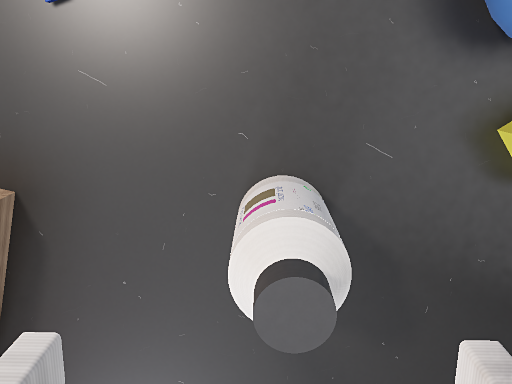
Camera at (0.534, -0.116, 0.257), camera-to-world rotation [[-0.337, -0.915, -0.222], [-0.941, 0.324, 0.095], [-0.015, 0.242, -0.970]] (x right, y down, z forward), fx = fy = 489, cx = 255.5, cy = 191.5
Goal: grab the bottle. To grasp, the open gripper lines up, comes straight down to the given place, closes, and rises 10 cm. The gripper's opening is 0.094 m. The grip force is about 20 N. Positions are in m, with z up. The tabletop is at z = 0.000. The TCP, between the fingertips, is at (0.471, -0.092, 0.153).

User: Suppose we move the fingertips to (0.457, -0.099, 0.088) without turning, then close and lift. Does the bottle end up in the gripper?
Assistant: Yes

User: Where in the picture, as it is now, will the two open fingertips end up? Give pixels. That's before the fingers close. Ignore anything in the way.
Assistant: (165, 284) and (417, 288)

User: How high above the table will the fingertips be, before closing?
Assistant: 0.088 m

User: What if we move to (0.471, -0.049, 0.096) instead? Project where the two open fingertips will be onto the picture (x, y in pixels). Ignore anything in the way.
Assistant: (18, 303) and (278, 308)

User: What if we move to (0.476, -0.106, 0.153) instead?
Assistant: (107, 325) and (508, 332)
